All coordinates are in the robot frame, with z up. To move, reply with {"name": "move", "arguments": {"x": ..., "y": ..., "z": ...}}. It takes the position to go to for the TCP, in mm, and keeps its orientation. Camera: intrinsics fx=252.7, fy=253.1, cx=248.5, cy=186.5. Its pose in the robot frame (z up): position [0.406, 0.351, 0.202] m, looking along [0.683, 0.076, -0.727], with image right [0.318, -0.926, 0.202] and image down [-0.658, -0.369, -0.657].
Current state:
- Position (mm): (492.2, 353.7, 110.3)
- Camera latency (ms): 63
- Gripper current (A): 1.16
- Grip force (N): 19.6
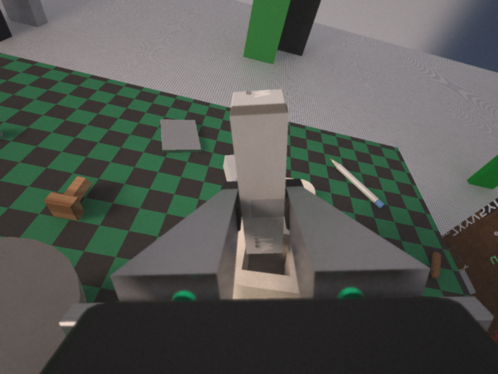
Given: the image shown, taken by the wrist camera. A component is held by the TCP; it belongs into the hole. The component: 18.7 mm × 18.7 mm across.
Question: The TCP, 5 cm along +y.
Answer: {"name": "move", "arguments": {"x": 492.2, "y": 403.7, "z": 110.3}}
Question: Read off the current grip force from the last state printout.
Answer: 19.6 N
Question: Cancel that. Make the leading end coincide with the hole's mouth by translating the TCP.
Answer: {"name": "move", "arguments": {"x": 488.1, "y": 349.4, "z": 107.2}}
